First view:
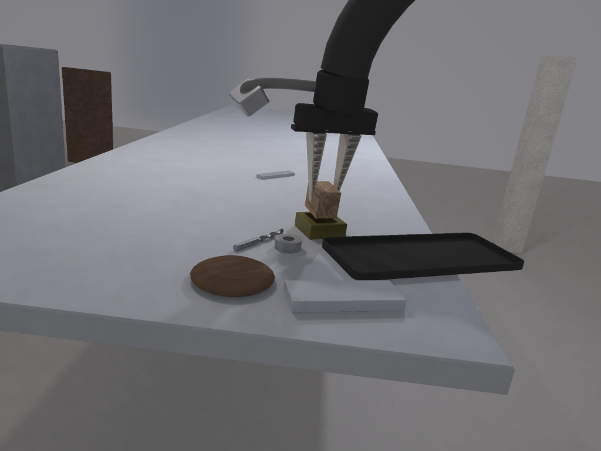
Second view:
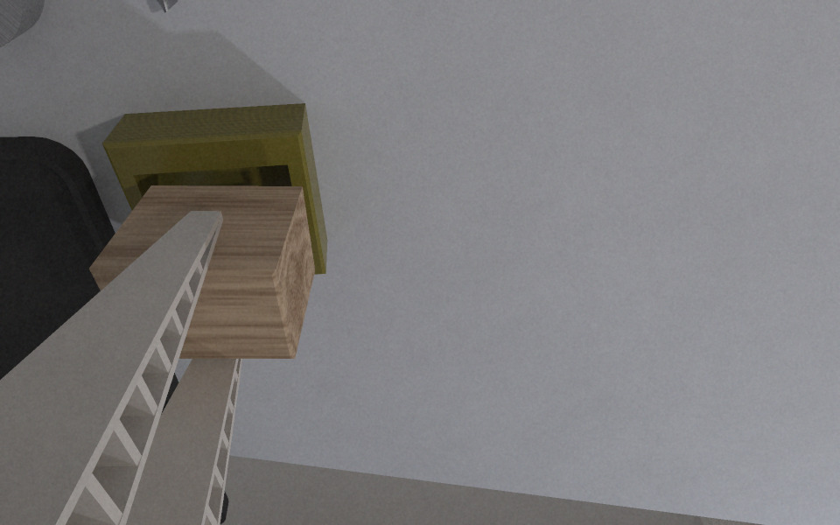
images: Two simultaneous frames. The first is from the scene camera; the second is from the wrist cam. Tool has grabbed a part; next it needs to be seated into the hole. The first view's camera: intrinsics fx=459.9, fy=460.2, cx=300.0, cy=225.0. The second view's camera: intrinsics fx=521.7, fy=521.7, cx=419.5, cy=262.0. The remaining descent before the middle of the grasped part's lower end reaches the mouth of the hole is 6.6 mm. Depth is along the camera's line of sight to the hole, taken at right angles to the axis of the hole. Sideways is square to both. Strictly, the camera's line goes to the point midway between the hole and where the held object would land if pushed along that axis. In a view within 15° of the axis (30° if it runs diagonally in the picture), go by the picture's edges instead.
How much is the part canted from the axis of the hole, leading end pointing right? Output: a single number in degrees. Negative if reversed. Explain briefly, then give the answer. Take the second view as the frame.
Leading end at [239, 228]
30 mm back along its center line: [210, 293]
If it were straight, that would be at [222, 293]
The difference has a component of 11.2 px left
At about 3.91 px/mm, that's 11.2 / 3.91 = 2.9 mm
Its back end leans asin(2.9 / 30) = 6° that way, so its leading end points right
Answer: 6

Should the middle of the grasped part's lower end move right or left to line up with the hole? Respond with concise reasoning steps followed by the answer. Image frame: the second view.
Leading end at [239, 228], hole at [225, 216]
Gap along the axis ≈ 6.6 mm
Pushed straight in, it lands at [242, 217]
Its miss has a component of 16.6 px right
Scale that way ≈ 3.28 px/mm
Offset = 16.6 / 3.28 = 5.1 mm
Answer: left

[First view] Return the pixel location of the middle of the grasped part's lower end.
[320, 212]

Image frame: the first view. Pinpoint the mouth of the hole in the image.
[320, 217]

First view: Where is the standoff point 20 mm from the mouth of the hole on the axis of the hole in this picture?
[322, 204]

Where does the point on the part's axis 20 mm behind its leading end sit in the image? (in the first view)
[322, 199]

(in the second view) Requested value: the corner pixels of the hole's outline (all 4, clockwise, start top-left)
[133, 175], [287, 164], [305, 251], [169, 262]

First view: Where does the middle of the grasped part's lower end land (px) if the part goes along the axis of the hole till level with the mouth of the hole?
[319, 216]

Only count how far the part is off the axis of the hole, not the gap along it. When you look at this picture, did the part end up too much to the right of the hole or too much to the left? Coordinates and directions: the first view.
left

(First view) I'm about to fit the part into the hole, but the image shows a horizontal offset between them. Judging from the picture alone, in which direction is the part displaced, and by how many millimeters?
Left, 1.5 mm.
